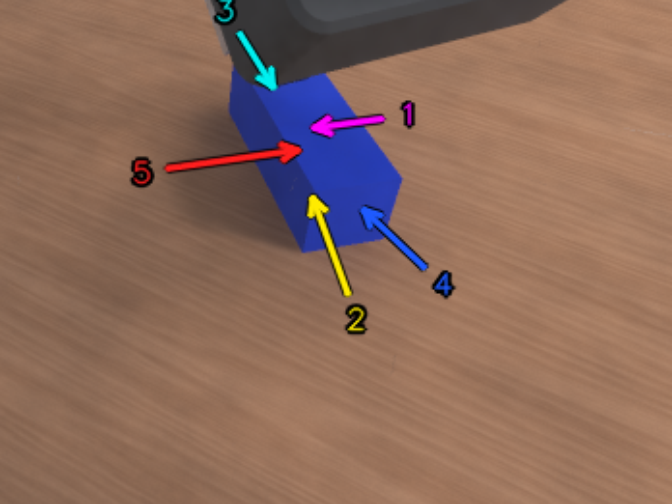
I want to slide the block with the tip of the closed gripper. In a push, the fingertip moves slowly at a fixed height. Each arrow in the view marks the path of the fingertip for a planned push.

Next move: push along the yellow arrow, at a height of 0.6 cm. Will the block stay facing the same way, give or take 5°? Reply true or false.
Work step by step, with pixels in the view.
The push goes from (347, 293) to (312, 198).
In the view, it goes mostly up.
The center of mass is at (303, 140). Projected to the push's height, it's at (300, 160).
The push's line passes through the center of mass.
Pushing up, through the center of mass, slides it with almost no turn.
Answer: true
